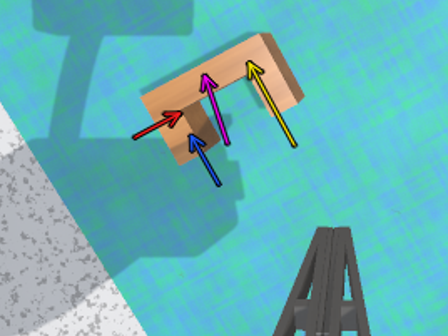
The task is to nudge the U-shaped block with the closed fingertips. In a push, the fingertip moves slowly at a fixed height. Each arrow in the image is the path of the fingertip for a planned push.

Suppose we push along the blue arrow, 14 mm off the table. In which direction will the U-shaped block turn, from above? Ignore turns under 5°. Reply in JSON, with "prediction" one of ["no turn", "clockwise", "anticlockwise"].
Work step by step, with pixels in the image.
The push goes from [218, 184] to [191, 135].
In the image, it goes mostly up.
The center of mass is at [223, 89].
The push's line passes left of the center of mass.
Pushing up, left of the center of mass, turns it clockwise.
Answer: {"prediction": "clockwise"}
